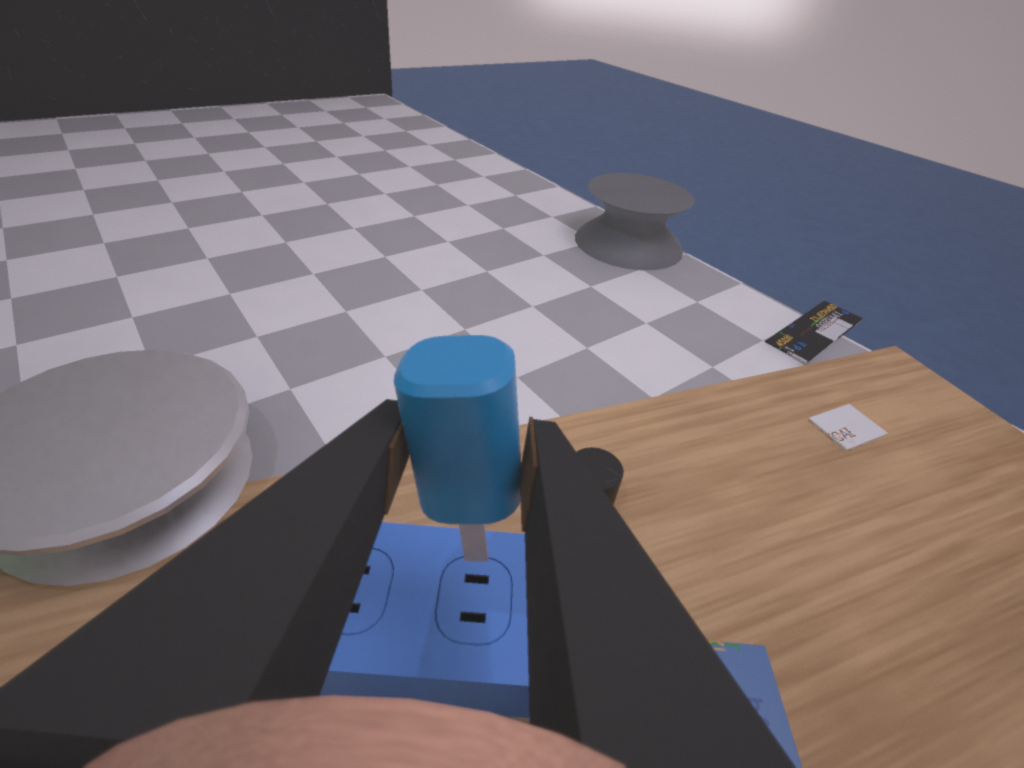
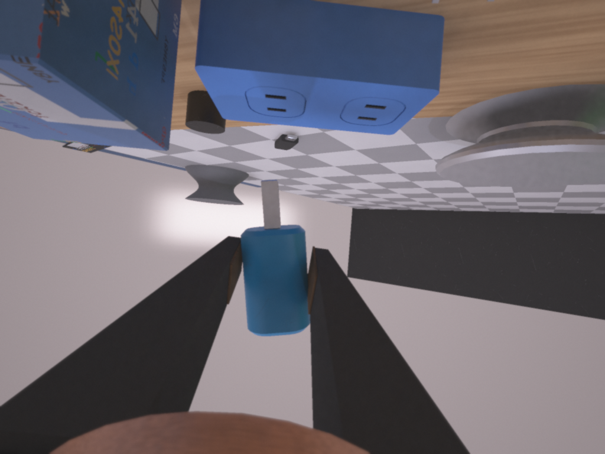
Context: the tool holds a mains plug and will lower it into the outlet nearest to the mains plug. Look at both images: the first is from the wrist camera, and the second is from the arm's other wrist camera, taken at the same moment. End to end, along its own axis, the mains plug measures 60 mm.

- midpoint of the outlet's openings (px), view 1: (474, 597)
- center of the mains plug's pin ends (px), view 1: (479, 541)
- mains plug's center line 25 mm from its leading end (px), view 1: (470, 475)
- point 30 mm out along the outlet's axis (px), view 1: (478, 543)
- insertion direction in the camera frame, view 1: [-0.08, 0.76, 0.65]
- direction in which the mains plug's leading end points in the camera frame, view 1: [0.05, 0.83, 0.56]
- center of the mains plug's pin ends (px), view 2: (270, 181)
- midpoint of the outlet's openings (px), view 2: (276, 103)
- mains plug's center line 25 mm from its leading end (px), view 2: (274, 242)
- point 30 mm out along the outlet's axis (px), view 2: (270, 178)
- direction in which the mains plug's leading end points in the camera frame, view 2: [-0.06, -0.99, -0.09]
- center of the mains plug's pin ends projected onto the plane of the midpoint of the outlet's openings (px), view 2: (276, 103)
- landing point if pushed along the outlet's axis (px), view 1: (474, 597)
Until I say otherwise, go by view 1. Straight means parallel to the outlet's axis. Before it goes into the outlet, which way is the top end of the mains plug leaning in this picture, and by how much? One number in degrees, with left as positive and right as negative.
8°
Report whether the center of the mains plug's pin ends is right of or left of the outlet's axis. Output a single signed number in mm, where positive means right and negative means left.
0.0
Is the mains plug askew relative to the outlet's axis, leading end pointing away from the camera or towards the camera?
towards
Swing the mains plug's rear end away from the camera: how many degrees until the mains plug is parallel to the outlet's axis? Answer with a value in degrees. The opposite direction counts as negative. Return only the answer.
-6
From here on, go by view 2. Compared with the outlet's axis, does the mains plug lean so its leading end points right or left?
left
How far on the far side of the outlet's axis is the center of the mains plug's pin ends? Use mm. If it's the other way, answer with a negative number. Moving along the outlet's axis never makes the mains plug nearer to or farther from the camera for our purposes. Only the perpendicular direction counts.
0.1
